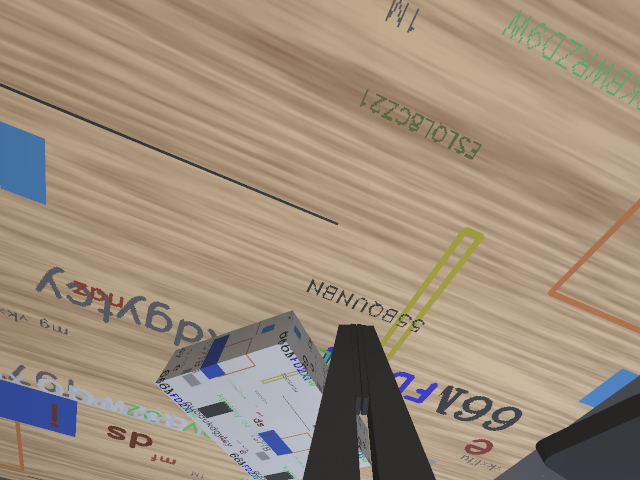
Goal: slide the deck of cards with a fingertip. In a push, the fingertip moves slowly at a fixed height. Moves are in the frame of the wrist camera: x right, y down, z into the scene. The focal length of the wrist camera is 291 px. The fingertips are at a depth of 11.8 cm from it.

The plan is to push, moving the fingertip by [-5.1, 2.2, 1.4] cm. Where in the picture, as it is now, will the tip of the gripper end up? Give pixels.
[238, 371]

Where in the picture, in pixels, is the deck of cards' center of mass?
[274, 408]

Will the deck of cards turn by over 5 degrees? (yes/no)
yes

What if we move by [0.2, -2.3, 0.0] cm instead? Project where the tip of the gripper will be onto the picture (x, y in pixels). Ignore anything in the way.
[359, 273]
